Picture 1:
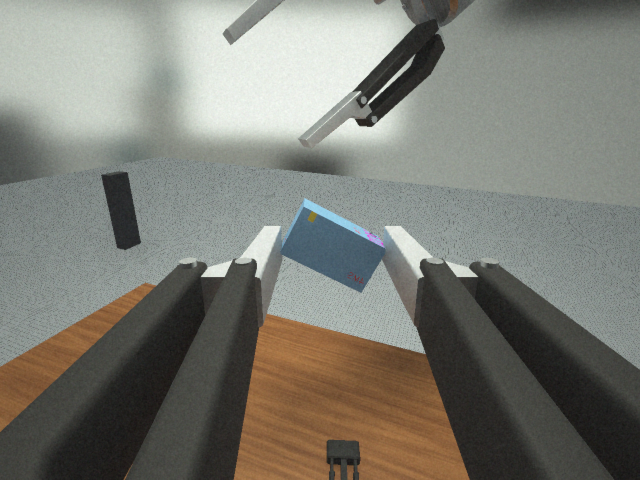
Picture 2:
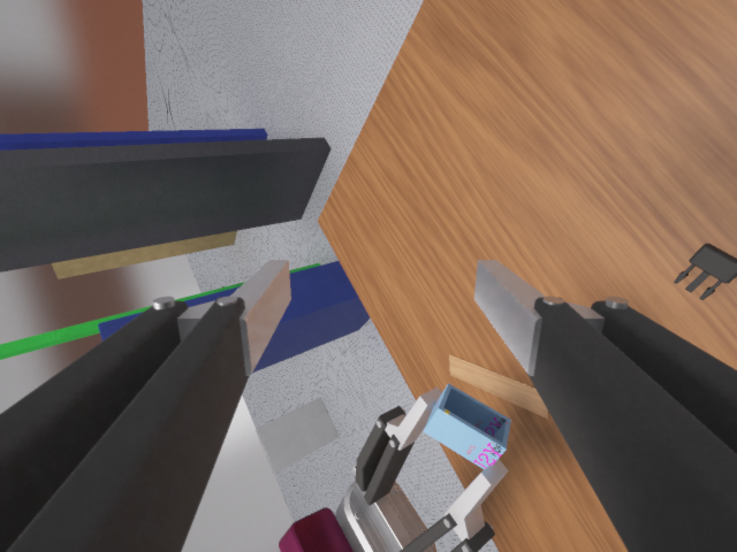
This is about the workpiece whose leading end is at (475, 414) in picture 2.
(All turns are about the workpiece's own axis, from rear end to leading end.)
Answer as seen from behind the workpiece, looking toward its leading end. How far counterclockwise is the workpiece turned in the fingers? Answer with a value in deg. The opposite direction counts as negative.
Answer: -28
